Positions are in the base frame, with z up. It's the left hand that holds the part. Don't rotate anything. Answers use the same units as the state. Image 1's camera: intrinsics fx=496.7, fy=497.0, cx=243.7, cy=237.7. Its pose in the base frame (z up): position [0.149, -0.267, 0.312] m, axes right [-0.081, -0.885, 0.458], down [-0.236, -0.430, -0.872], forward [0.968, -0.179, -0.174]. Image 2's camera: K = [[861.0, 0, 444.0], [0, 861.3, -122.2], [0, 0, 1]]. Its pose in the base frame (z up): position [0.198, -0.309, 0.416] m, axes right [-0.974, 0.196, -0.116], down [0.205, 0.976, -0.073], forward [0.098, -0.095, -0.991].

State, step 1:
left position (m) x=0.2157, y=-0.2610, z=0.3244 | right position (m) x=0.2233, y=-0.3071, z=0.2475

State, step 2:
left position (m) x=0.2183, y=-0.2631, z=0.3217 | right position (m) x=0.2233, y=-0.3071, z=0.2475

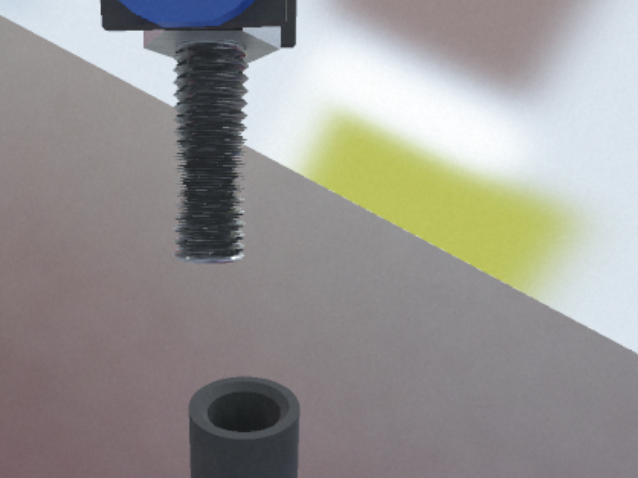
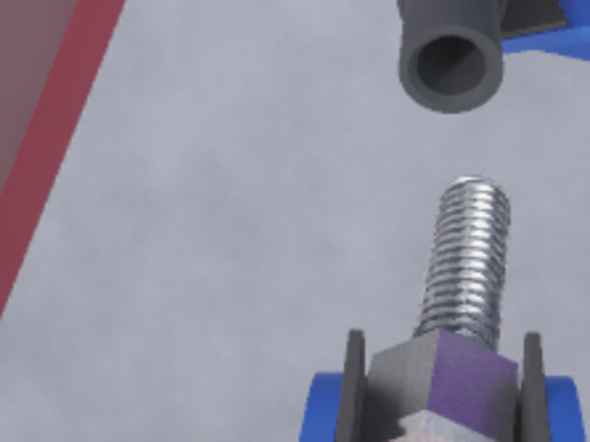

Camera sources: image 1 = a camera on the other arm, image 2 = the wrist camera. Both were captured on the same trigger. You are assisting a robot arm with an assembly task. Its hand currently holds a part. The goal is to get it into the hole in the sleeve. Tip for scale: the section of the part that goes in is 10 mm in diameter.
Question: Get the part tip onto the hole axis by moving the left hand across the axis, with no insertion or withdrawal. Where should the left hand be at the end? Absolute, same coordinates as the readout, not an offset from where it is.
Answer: x=0.2208, y=-0.2676, z=0.3240

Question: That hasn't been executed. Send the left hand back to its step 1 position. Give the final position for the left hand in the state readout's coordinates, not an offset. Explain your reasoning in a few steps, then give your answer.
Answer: Now at x=0.2183, y=-0.2631, z=0.3217
Move by x=-0.0026, y=0.0021, z=0.0027
x: 0.2183 - 0.0026 = 0.2157
y: -0.2631 + 0.0021 = -0.2610
z: 0.3217 + 0.0027 = 0.3244
So: x=0.2157, y=-0.2610, z=0.3244

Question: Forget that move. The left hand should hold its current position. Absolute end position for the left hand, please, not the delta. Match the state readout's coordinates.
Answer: x=0.2183, y=-0.2631, z=0.3217
